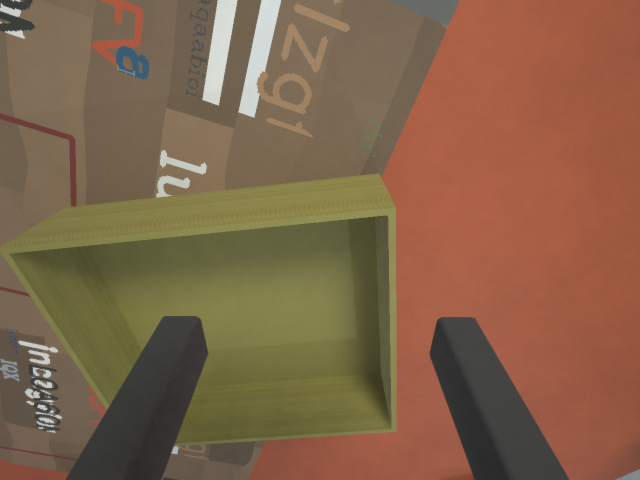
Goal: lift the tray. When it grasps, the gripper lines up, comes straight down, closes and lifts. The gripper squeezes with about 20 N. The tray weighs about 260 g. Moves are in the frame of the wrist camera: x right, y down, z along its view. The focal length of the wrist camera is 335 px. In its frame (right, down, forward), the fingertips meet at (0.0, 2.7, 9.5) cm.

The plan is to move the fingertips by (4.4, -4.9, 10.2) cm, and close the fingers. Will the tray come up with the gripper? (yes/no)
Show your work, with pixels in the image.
Open fingertips: (339, 201) and (448, 202)
Their height above the table: 3.1 cm
Way in: a finger hits the tray at (340, 219).
Answer: no

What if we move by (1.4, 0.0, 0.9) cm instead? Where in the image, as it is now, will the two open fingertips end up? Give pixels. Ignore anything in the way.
(260, 327) and (467, 327)

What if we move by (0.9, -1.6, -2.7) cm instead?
(202, 295) and (519, 296)

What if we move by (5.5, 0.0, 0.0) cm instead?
(401, 335) and (627, 336)

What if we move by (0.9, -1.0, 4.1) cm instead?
(262, 280) and (420, 281)

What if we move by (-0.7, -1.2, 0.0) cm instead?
(179, 292) and (405, 293)

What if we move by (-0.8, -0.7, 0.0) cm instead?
(176, 309) and (402, 310)

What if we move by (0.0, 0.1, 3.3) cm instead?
(235, 313) and (403, 313)
